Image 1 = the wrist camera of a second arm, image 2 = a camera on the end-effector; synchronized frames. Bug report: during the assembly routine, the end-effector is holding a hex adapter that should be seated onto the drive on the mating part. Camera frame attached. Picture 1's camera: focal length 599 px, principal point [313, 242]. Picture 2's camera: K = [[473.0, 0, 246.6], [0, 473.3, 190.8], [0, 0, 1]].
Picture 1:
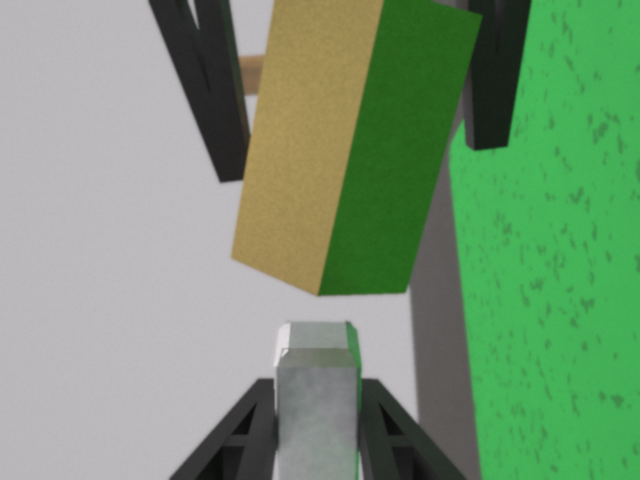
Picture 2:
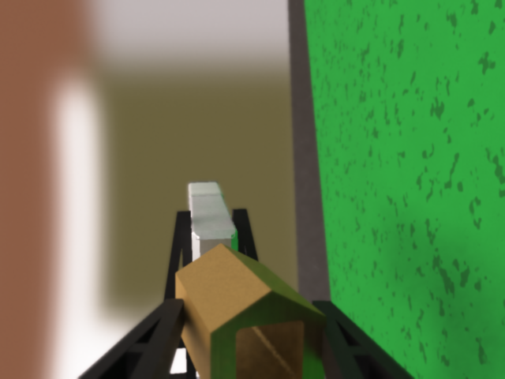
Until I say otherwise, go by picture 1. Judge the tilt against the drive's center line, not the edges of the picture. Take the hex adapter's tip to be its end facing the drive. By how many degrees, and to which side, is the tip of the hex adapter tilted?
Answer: 12° to the left
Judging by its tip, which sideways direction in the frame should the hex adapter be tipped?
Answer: Right
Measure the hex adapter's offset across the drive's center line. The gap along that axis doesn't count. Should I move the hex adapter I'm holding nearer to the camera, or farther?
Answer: I should move it farther.
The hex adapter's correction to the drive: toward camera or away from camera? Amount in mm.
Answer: Away from camera, 5.8 mm.
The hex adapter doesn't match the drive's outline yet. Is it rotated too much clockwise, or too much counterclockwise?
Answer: It's rotated too much clockwise.
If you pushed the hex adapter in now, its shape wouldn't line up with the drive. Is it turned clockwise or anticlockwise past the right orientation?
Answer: It's turned clockwise past it.
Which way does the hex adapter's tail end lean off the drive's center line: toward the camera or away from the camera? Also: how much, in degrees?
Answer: 0 degrees
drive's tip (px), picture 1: [318, 334]
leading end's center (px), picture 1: [319, 259]
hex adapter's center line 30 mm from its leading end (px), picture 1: [370, 29]
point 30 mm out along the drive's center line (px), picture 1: [318, 136]
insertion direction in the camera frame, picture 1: [0.00, 0.95, 0.32]
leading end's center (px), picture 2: [220, 293]
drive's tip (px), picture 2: [215, 254]
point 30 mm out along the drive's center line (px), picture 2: [224, 295]
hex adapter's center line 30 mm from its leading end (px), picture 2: [263, 349]
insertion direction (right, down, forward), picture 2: [-0.13, -0.16, 0.98]
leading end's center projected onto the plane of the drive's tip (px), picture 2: [217, 274]
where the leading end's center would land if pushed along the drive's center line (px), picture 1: [319, 352]
